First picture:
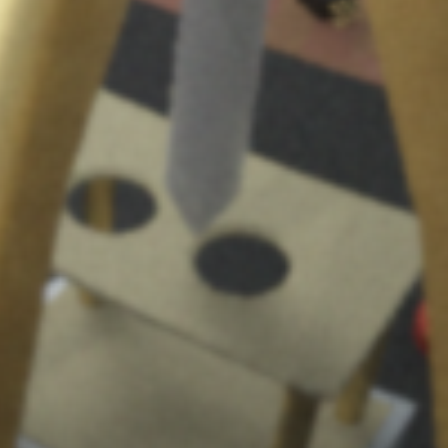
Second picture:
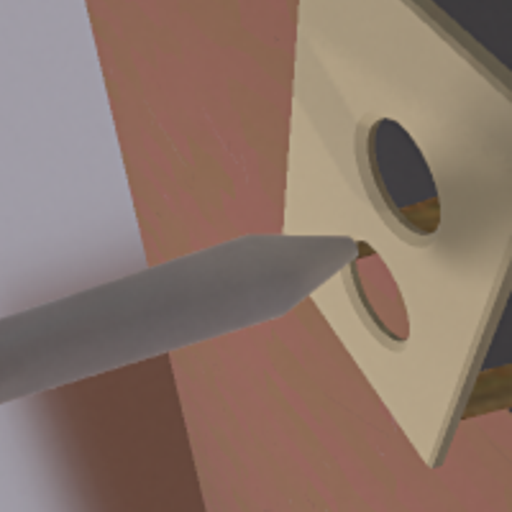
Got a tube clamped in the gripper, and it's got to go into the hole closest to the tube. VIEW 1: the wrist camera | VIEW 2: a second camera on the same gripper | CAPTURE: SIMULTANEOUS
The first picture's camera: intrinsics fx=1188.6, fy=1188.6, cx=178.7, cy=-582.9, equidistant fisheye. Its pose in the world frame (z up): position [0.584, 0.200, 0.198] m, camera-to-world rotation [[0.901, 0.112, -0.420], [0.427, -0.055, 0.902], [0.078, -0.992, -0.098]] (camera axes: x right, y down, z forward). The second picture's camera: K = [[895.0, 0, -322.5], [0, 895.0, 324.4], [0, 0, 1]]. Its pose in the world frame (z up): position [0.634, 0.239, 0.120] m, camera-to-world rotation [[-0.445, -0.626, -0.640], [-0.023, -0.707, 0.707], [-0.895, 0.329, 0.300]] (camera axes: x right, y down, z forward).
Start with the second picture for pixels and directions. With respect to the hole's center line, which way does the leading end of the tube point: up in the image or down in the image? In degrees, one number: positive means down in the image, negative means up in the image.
-0.5
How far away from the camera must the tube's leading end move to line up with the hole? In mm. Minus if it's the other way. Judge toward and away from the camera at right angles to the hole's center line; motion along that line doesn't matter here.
-4
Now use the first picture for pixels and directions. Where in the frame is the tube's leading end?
[196, 228]
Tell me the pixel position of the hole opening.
[243, 259]
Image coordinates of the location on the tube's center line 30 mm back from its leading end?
[218, 62]
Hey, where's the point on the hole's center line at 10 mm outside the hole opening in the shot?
[251, 209]
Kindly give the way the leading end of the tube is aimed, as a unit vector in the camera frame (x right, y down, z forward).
[-0.08, 0.99, 0.12]
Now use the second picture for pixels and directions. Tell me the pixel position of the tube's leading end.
[351, 246]
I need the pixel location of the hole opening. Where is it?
[394, 179]
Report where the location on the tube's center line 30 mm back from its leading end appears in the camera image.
[75, 336]
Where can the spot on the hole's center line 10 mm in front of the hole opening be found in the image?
[291, 214]
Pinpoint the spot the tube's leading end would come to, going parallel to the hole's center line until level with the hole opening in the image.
[398, 231]
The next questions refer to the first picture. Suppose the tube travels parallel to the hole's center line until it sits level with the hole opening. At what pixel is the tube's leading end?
[193, 250]
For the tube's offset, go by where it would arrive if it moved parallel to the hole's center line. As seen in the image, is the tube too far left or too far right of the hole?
Too far left
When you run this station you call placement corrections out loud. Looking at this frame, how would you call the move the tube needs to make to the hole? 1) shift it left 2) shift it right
2
